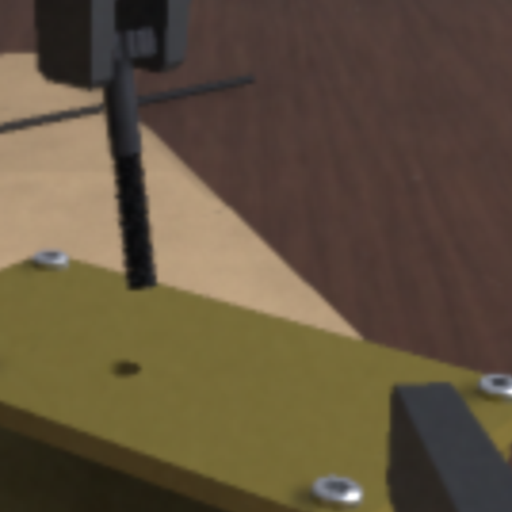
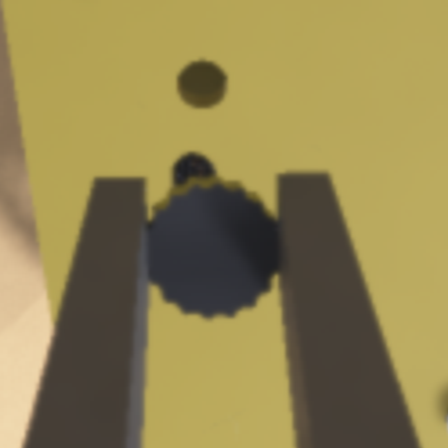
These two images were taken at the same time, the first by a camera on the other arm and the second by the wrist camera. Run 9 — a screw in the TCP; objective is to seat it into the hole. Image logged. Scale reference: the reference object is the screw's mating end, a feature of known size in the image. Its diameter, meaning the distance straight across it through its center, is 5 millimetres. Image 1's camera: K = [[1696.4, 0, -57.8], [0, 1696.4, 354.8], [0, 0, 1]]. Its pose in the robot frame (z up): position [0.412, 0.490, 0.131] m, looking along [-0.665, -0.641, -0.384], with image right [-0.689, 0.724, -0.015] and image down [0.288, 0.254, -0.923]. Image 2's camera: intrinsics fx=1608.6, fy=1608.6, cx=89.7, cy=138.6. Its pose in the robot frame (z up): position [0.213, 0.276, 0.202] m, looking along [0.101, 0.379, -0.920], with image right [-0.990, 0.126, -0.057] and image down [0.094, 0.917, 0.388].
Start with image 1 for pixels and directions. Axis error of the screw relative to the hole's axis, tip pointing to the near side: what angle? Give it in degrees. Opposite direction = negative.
11
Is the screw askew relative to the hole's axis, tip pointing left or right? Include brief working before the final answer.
Tip at (142, 287)
30 mm back along its center line: (118, 85)
If it were straight, that would be at (148, 89)
The difference has a component of 30.6 px left
At about 6.97 px/mm, that's 30.6 / 6.97 = 4.4 mm
Its rear end leans asin(4.4 / 30) = 8° that way, so its tip points right
Answer: right
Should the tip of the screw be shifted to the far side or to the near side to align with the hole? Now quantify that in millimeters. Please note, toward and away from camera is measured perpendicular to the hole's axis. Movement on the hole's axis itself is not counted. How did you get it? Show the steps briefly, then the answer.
Image 1: tip at (142, 287), hole at (122, 368)
Image 2: tip at (193, 174), hole at (202, 84)
Let g be the gap along the axis, d the offset away from image 1's camera, and s the offset to the right in image 1
s ≈ 2.7 mm
In image 1 it looks 12.2 mm out along the axis: 0.92 g + 0.39 d = 12.2
In image 2 it looks 9.6 mm out along the axis: 0.36 g - 0.62 d + 0.7 s = 9.6
Solving: g = 14.9 mm, d = -3.8 mm
Answer: far side, 3.8 mm
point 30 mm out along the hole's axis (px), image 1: (127, 182)
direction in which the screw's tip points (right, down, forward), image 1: [0.14, 0.97, 0.18]
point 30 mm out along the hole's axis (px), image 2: (204, 193)
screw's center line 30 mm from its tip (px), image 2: (208, 233)
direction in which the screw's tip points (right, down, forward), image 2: [0.02, -0.16, 0.99]
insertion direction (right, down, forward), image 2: [0.06, -0.39, 0.92]
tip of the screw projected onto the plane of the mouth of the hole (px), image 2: (193, 121)
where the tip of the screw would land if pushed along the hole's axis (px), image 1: (139, 379)
